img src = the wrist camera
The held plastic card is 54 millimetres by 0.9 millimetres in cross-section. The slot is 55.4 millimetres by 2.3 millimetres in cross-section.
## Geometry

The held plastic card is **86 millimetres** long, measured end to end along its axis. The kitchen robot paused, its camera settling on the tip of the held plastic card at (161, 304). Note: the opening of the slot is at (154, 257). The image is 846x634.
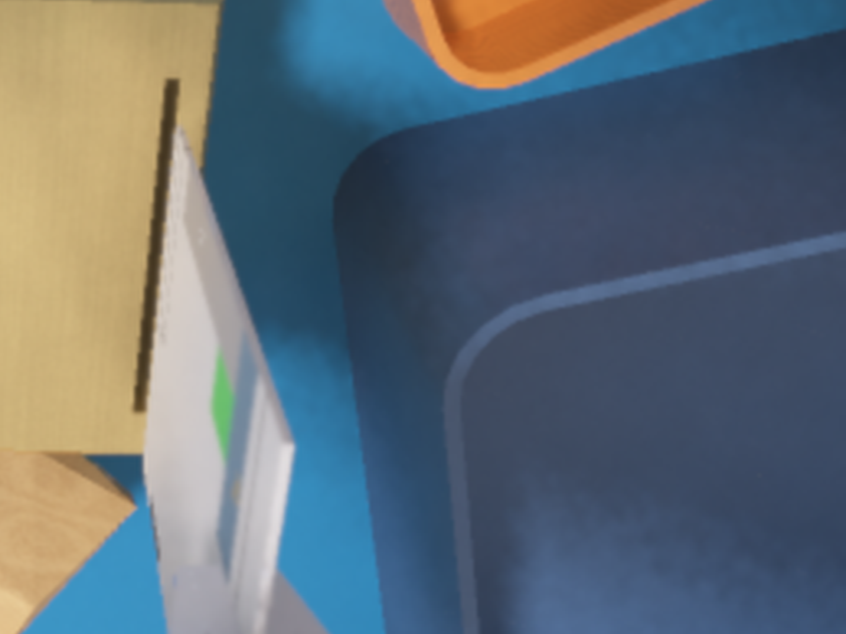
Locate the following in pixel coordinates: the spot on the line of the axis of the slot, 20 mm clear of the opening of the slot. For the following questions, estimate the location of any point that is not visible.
(170, 317)
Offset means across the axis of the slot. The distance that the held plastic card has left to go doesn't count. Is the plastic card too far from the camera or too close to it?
Too far from the camera, by 3 mm.
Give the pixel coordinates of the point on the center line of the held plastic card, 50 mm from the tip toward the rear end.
(201, 488)
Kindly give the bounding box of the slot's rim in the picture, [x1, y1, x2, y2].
[132, 79, 180, 413]
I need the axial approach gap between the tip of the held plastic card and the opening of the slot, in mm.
10 mm
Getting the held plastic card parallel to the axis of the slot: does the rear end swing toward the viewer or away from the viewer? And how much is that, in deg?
Away, 2.2 deg
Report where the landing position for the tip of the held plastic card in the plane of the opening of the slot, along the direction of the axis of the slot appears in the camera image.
(154, 276)
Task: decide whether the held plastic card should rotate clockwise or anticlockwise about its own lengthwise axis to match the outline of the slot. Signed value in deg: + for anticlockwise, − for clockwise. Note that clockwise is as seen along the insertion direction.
0.0
